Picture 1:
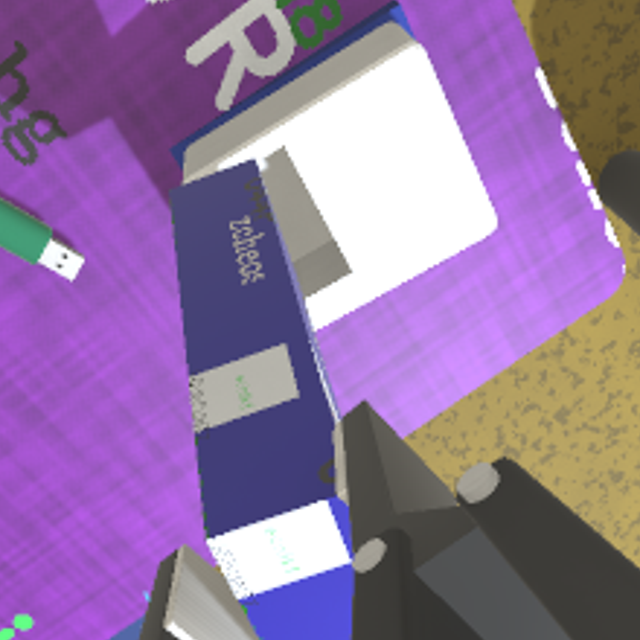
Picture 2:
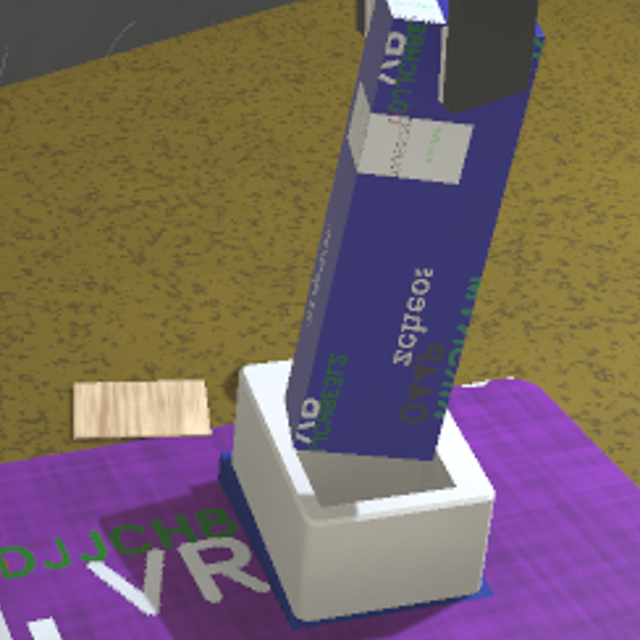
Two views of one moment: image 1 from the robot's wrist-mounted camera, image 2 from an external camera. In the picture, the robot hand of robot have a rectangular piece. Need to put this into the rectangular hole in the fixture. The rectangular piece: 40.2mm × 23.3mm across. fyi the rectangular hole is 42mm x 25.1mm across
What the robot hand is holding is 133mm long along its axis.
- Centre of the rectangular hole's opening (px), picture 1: (282, 233)
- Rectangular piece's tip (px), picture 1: (239, 244)
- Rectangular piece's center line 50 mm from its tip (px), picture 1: (260, 340)
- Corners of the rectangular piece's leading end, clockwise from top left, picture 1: (168, 190), (255, 157), (302, 293), (224, 321)
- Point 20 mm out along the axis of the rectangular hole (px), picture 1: (287, 257)
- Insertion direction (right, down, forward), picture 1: [-0.08, -0.58, 0.81]
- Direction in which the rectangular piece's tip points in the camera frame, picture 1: [-0.15, -0.65, 0.74]
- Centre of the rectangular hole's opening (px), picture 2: (375, 469)
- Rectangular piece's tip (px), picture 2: (357, 429)
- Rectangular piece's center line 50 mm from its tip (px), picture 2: (394, 279)
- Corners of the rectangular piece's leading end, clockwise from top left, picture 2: (284, 398), (418, 410), (432, 461), (293, 449)
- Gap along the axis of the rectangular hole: 23 mm
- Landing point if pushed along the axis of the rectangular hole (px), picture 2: (350, 494)
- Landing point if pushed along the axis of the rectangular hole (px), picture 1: (236, 216)
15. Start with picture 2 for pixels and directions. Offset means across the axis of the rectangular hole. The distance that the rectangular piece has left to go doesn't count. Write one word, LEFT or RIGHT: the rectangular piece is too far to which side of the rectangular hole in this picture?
LEFT
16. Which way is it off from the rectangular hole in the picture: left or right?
Left
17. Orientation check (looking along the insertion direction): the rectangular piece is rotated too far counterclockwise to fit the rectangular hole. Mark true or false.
False
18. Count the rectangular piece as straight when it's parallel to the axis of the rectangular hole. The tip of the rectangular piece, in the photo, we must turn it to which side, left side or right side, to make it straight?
right
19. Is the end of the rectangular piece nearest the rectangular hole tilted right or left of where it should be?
left
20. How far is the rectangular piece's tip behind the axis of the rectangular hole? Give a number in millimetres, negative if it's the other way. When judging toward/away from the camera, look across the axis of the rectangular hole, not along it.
-12
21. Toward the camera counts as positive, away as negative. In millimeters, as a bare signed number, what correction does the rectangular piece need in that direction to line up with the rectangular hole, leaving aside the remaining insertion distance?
-12
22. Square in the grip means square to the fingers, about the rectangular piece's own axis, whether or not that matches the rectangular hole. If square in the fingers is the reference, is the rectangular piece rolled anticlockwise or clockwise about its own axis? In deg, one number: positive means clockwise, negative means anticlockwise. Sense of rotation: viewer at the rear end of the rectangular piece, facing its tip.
24
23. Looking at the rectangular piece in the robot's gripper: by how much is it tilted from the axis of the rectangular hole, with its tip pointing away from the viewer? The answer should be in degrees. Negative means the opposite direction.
-3
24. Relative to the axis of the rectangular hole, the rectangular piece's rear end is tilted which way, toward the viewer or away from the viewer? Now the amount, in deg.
Away, 3°
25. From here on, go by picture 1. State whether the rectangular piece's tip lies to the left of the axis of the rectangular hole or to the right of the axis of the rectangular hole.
Left
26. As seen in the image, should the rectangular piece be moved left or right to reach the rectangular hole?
Right
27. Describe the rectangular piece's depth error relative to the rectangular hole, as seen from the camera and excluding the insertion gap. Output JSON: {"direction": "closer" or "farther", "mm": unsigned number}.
{"direction": "closer", "mm": 7}
